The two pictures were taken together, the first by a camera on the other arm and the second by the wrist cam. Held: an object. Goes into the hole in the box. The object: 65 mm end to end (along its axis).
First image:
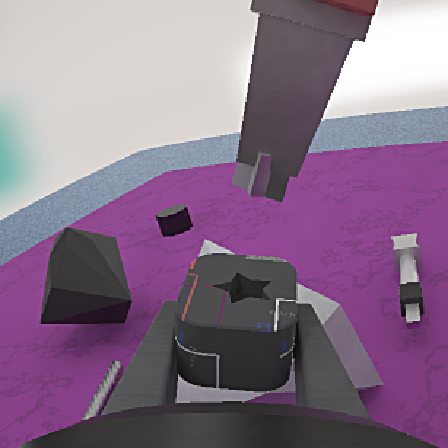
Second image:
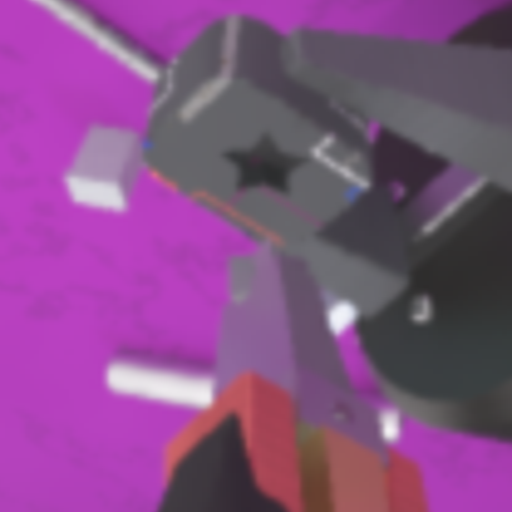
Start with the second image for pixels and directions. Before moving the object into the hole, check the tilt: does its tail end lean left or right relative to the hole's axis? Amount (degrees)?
right, 6 degrees
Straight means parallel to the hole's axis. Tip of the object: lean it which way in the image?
Right
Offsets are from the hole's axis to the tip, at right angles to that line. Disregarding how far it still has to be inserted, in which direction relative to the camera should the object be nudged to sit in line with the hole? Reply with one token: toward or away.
away
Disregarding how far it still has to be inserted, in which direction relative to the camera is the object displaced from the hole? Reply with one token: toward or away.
toward
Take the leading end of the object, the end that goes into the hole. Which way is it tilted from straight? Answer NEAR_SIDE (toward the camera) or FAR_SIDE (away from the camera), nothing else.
FAR_SIDE
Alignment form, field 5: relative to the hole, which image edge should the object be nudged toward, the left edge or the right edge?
Left edge
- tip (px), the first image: (259, 191)
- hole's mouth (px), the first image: (244, 287)
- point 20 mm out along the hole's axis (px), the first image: (248, 201)
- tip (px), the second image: (266, 267)
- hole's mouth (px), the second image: (264, 166)
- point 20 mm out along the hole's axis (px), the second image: (256, 262)
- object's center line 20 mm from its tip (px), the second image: (274, 363)
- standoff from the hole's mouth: 22.4 mm
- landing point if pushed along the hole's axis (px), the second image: (274, 159)
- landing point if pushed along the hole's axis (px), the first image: (254, 289)
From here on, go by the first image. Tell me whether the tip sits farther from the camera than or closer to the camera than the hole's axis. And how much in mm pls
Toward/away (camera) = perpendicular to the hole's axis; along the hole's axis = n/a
closer, 0.4 mm
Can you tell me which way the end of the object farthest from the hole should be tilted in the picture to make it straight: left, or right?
Left
